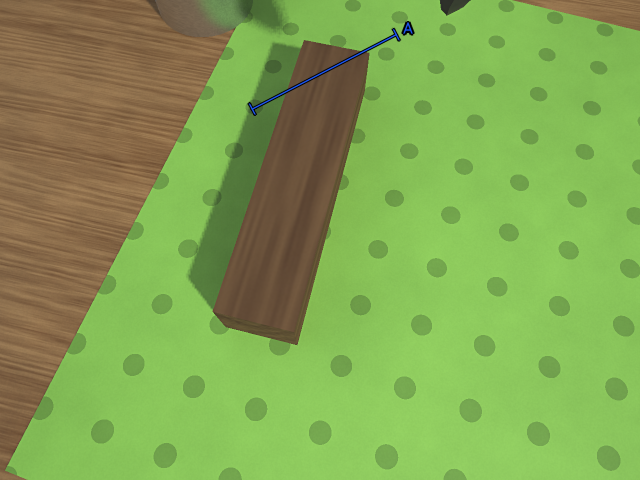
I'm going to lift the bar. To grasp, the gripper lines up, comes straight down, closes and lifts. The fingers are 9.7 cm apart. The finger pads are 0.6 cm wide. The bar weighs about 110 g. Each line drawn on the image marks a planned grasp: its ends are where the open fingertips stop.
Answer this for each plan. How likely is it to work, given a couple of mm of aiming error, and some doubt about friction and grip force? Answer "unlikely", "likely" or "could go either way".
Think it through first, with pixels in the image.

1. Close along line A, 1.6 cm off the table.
Open fingertips: (252, 109) and (396, 34)
Way in: clear.
The fingers overlap it by 1.6 cm from their tips.
They meet a corner or a slope.
That's too steep for friction to hold.
Answer: unlikely
